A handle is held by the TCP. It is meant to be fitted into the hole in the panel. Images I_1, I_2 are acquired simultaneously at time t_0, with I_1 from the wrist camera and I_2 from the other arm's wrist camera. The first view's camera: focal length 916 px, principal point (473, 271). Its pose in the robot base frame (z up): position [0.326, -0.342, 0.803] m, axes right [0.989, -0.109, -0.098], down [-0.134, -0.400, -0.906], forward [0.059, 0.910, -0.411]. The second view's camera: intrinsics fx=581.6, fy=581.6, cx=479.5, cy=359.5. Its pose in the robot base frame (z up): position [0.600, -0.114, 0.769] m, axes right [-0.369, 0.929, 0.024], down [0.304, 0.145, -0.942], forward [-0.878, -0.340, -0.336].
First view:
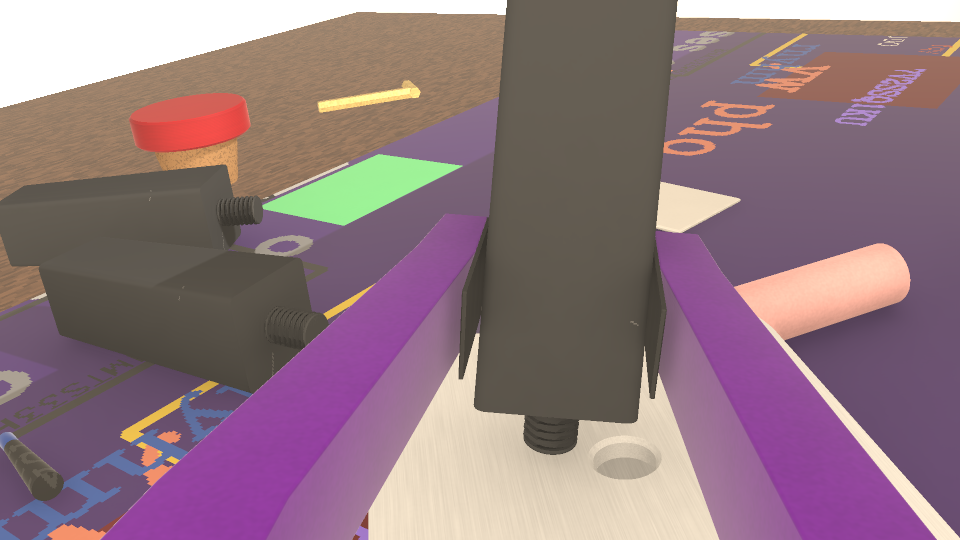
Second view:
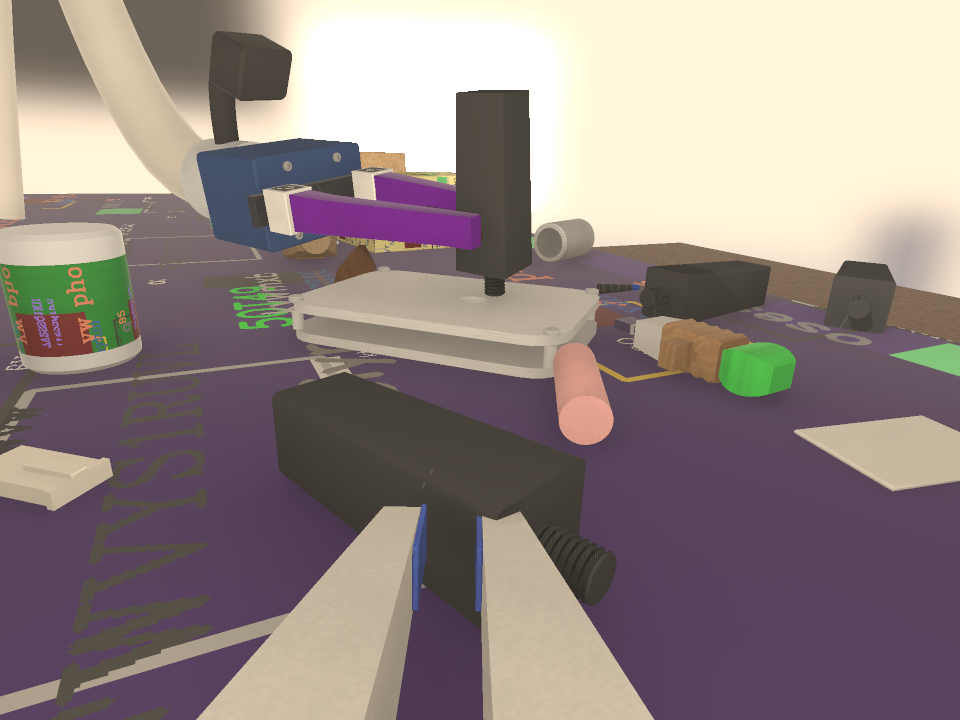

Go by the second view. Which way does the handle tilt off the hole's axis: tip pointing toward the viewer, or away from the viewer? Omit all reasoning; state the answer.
Away
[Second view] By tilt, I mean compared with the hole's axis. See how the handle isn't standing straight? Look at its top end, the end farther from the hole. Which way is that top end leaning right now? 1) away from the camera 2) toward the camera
2
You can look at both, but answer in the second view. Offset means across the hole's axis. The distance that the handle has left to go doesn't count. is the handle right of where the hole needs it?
yes
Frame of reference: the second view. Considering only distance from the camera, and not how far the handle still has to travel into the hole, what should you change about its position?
Move it closer to the camera
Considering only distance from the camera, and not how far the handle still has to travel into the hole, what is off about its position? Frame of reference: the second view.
It is too far from the camera
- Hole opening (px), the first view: (624, 456)
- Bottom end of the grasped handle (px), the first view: (549, 440)
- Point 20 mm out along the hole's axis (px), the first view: (620, 357)
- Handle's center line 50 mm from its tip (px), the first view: (573, 173)
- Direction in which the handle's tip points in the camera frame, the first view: [-0.04, 0.92, 0.39]
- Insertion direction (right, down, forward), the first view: [0.10, 0.91, 0.41]
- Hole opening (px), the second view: (472, 299)
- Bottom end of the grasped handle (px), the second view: (494, 293)
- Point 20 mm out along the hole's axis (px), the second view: (473, 256)
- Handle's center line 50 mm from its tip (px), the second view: (493, 185)
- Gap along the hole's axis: 1 mm
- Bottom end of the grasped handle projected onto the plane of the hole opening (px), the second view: (494, 295)
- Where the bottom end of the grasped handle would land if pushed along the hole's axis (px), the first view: (550, 446)
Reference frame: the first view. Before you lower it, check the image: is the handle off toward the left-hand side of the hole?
Yes
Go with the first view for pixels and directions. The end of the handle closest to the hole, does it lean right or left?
It leans left.
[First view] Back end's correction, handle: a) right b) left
b
